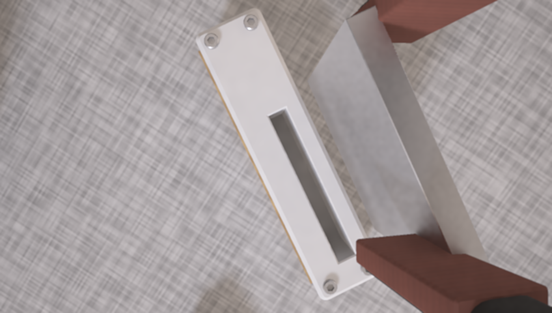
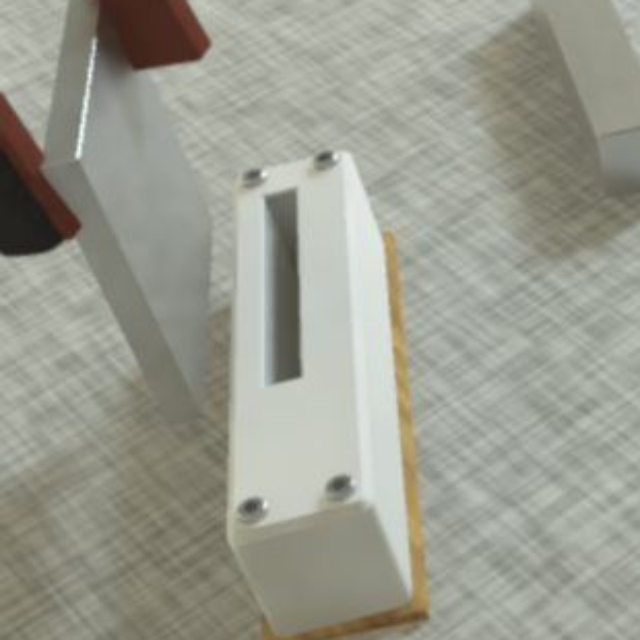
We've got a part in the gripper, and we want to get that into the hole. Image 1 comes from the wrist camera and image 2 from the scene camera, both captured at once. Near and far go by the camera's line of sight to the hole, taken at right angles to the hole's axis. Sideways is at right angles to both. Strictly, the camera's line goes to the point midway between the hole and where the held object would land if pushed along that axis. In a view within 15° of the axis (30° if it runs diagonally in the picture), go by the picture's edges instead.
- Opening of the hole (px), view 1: [312, 186]
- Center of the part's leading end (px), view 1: [348, 152]
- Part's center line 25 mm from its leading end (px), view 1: [367, 152]
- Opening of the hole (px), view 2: [280, 280]
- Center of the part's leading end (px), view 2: [193, 317]
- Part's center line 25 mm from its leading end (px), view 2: [151, 227]
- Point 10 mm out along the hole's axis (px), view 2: [266, 245]
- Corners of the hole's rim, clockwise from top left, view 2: [263, 196], [295, 188], [300, 376], [263, 385]
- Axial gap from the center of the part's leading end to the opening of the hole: 0.7 mm
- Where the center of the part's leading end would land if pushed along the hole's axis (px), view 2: [194, 319]
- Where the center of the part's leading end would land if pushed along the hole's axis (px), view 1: [348, 151]
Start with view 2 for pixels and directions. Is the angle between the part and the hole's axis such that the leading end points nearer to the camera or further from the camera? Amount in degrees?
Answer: 1° further
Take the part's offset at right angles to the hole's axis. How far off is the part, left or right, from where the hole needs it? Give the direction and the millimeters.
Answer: 19.3 mm left
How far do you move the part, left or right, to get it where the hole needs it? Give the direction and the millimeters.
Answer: 19.3 mm right
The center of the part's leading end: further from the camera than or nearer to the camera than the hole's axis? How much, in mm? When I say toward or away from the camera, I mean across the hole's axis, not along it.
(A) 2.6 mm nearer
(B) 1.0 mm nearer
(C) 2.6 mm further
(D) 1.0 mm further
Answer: B
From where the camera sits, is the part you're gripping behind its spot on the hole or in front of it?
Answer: In front
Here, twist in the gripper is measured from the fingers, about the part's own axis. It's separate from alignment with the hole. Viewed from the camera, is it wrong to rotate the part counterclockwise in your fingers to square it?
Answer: Yes
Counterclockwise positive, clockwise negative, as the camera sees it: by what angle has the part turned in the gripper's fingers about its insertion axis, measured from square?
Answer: 23°
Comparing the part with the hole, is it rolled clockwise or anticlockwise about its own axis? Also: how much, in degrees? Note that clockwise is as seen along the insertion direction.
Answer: 1° clockwise
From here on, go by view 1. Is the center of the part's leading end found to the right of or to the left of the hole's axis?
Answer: Right
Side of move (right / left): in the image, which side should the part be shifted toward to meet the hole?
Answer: Left
